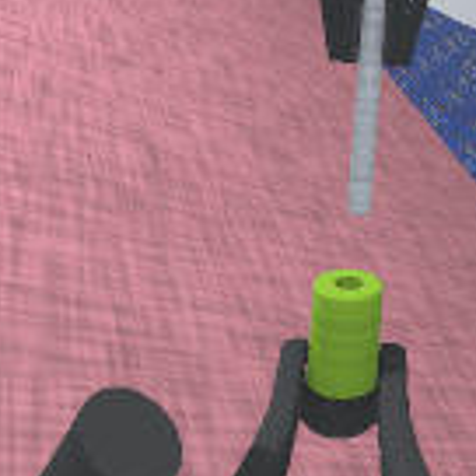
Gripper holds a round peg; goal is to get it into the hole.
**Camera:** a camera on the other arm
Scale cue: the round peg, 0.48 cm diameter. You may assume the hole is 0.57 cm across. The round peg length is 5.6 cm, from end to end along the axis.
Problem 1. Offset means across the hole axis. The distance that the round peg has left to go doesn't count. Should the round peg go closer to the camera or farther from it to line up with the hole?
Closer
